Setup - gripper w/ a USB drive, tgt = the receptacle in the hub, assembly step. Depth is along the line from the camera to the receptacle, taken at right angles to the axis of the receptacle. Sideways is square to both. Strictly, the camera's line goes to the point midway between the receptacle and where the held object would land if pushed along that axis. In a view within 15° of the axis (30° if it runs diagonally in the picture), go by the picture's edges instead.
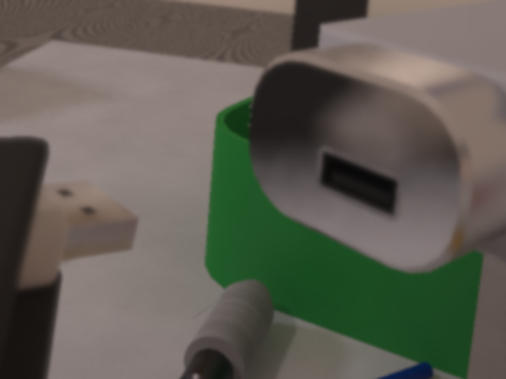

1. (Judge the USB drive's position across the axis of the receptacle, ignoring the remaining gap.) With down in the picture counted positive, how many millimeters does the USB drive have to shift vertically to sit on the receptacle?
6 mm

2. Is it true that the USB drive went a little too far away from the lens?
Yes

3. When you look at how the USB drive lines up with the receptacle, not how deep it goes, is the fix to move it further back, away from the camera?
No

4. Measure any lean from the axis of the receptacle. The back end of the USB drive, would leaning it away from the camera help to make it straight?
Yes

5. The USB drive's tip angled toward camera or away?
away

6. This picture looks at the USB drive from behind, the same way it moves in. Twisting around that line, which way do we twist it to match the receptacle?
Counterclockwise.

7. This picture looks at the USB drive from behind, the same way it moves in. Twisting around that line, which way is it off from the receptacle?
Clockwise.

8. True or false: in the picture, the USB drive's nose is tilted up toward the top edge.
False
